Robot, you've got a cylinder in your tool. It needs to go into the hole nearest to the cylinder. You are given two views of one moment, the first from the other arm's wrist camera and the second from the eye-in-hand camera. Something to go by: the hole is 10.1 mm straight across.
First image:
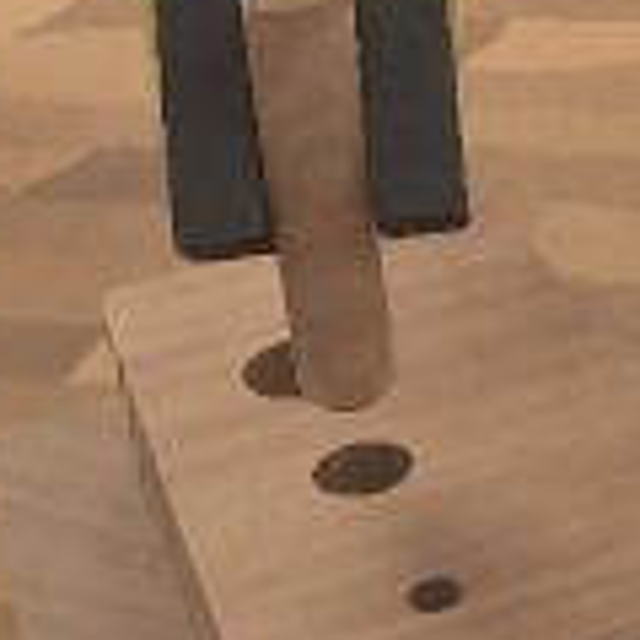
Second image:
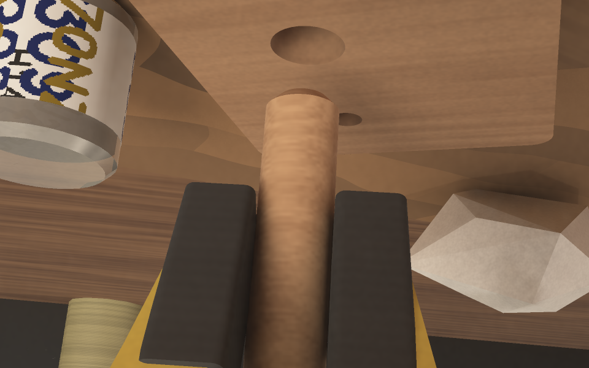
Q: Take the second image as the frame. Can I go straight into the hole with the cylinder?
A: Yes. It's lined up and straight, so slide it straight in.
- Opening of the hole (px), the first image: (362, 468)
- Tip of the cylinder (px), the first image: (350, 395)
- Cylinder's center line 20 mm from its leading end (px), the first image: (322, 204)
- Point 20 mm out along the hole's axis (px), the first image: (334, 284)
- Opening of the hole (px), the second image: (307, 46)
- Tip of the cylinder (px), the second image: (303, 99)
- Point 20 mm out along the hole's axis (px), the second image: (297, 185)
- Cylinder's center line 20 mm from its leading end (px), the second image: (293, 247)
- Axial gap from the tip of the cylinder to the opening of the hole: 8 mm
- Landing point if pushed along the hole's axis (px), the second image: (307, 45)
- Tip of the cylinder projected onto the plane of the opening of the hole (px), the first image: (362, 467)
